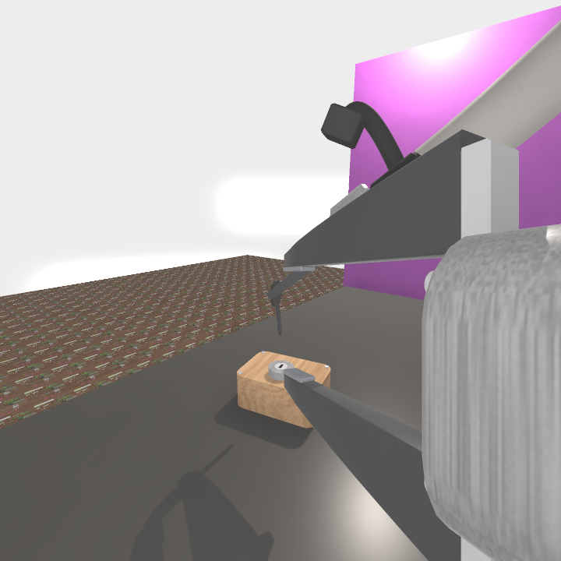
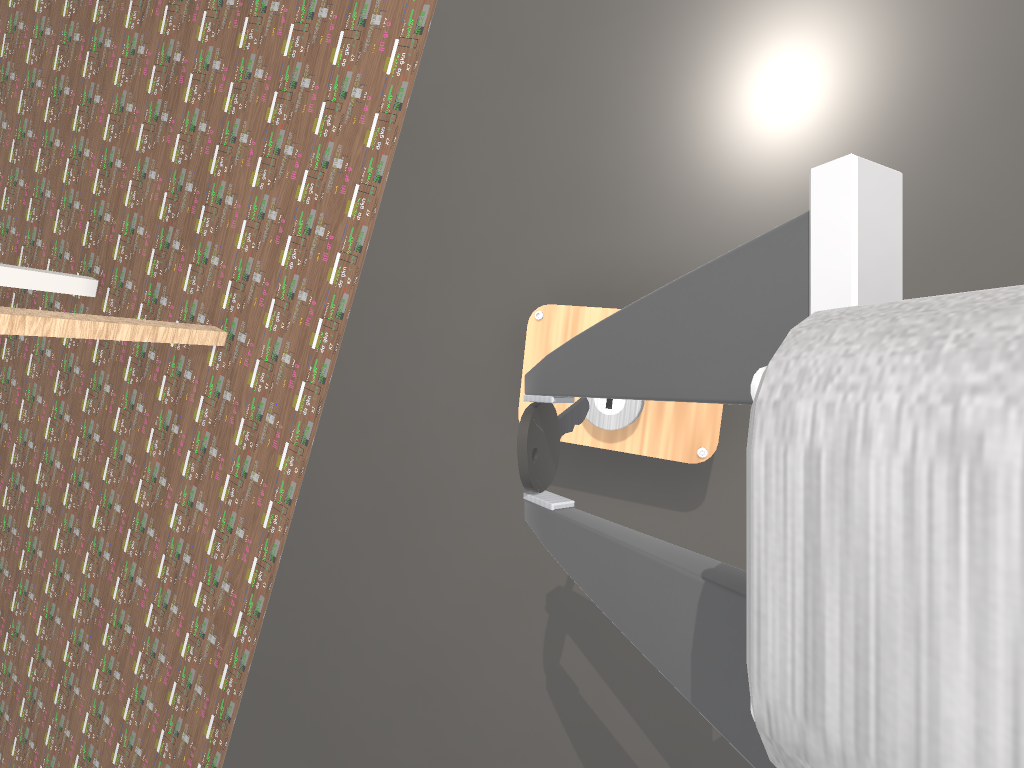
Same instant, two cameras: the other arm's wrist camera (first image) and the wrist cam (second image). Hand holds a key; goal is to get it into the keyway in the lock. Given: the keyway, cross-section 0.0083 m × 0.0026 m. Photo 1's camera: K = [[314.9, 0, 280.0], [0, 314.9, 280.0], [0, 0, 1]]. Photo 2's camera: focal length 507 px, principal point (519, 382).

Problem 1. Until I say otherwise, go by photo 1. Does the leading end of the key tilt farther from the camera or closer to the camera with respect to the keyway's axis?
farther

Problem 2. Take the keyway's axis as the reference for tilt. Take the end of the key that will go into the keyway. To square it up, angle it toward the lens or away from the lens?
Toward the lens

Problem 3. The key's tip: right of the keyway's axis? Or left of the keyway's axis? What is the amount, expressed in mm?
1.0 mm left

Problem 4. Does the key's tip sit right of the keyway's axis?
no

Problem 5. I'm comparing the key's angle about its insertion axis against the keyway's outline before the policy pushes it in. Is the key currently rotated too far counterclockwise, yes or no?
Yes.

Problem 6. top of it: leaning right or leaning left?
left

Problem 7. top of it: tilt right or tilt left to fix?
right
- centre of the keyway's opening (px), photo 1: (281, 366)
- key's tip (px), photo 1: (280, 334)
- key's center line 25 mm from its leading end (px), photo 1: (278, 312)
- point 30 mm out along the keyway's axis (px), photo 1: (281, 339)
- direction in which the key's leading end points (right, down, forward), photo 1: [0.09, 0.91, 0.39]
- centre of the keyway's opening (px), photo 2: (609, 399)
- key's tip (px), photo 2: (586, 405)
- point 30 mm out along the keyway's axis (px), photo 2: (592, 403)
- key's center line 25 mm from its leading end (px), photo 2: (564, 424)
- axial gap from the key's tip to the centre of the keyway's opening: 35.4 mm
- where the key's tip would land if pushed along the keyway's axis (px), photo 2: (607, 400)
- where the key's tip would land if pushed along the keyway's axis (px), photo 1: (280, 366)

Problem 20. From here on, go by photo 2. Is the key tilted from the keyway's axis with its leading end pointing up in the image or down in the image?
up

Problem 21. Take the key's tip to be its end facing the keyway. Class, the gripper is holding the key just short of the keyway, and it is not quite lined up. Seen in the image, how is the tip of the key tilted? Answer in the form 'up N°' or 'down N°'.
up 11°
